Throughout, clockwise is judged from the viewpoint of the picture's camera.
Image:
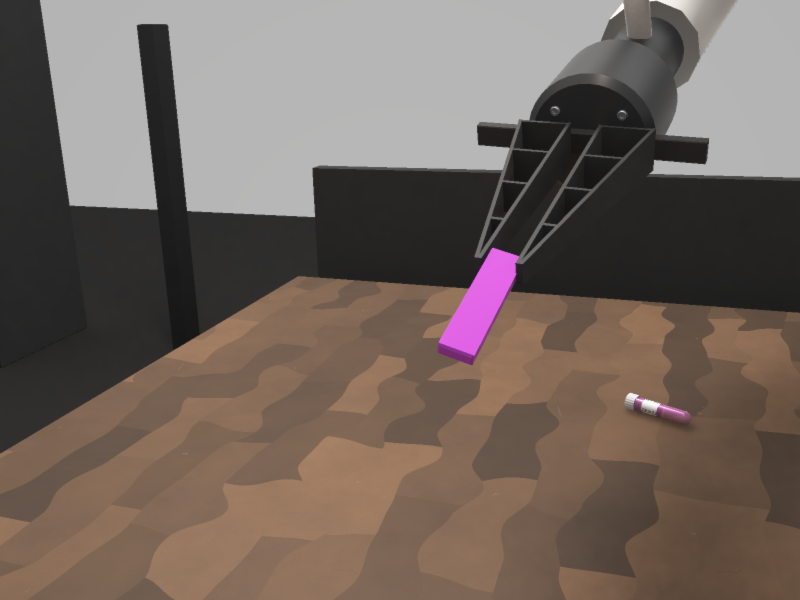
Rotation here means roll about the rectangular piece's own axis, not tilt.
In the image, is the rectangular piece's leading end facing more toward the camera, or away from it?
toward
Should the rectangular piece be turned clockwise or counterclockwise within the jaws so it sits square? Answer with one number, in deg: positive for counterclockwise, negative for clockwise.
14.0
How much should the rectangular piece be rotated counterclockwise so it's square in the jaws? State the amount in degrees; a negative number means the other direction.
14.0
